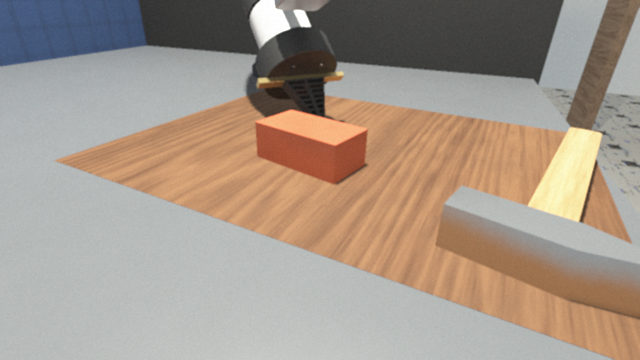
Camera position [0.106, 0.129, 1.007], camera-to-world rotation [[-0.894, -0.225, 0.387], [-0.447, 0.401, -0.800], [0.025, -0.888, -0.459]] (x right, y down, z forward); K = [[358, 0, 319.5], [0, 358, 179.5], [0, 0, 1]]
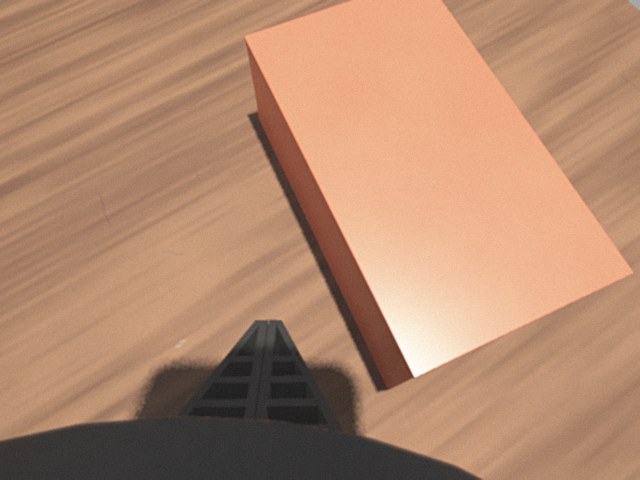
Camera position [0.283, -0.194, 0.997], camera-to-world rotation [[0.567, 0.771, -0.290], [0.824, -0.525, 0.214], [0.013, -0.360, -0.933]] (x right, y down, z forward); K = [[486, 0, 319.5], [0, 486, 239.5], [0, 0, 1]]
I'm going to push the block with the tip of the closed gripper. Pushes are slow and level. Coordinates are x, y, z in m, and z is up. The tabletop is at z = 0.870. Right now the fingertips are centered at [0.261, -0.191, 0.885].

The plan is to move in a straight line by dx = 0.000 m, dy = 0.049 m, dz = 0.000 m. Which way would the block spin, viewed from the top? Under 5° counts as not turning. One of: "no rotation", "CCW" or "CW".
CCW
